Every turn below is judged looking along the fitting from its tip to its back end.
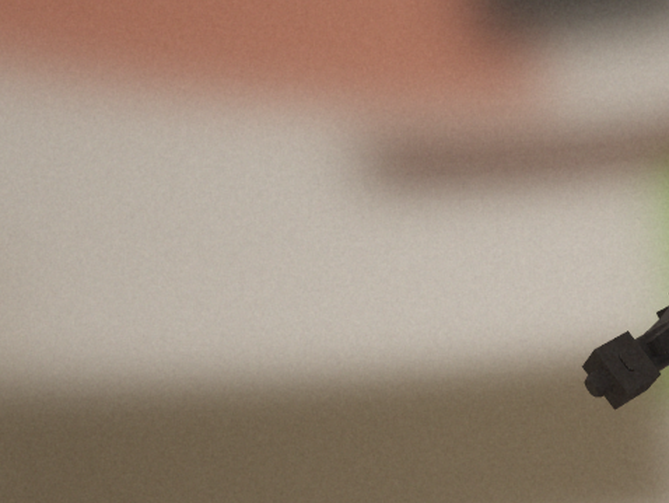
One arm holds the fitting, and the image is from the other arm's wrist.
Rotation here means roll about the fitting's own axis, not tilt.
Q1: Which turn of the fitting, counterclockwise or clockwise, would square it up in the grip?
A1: Clockwise
